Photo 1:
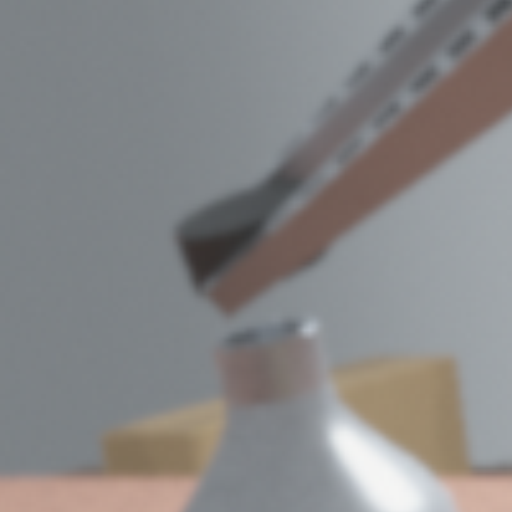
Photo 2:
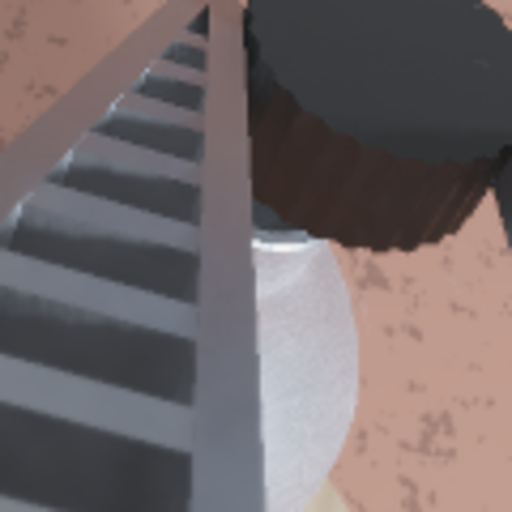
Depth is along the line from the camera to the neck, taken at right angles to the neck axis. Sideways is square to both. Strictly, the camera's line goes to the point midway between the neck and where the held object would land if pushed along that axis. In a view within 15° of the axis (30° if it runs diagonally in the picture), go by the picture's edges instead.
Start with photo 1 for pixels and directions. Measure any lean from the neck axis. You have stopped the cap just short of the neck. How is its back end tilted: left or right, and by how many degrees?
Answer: Left, 7.9°

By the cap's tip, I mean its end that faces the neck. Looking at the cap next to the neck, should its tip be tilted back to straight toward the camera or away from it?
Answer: Its tip should be tilted back toward the camera.

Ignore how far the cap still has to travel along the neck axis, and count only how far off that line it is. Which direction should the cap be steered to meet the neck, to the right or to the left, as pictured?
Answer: It should be steered to the left.

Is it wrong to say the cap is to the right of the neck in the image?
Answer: No

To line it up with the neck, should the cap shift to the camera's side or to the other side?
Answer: the camera's side

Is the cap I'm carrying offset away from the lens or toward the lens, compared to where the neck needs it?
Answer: It's offset away from the lens.

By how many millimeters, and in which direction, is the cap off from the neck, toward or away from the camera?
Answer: 4.4 mm away from the camera
